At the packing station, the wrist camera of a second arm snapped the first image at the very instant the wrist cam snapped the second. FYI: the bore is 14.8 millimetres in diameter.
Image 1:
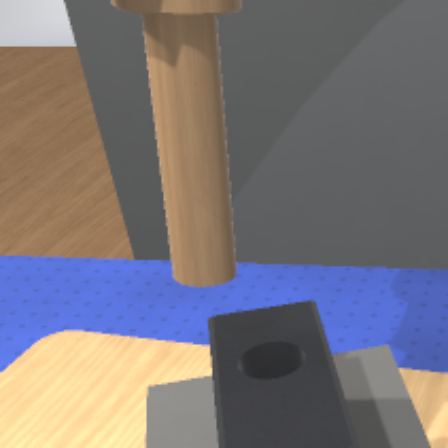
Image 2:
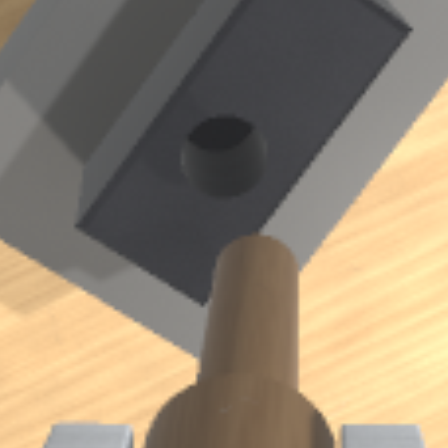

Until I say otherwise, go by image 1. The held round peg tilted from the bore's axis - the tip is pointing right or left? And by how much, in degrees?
Left, 6°

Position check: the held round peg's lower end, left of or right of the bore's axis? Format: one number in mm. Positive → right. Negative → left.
-10.5

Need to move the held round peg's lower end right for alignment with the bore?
Yes

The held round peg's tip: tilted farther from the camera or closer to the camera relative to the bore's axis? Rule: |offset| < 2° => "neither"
Closer

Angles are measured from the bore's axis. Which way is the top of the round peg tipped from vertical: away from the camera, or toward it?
away

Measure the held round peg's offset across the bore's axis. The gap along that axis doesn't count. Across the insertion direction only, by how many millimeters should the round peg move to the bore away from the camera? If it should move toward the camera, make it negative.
-8.3 mm

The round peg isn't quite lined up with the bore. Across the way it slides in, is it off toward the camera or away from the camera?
away
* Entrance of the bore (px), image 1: (271, 359)
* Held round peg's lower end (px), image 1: (205, 274)
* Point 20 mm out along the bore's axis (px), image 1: (258, 282)
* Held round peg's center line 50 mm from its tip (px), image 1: (180, 26)
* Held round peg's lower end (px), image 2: (257, 273)
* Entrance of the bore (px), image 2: (224, 157)
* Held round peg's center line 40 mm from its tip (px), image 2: (245, 402)
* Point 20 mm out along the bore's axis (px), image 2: (232, 199)
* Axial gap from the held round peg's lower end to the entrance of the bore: 19.6 mm
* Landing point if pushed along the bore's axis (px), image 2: (247, 226)
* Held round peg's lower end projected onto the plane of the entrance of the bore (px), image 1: (221, 348)
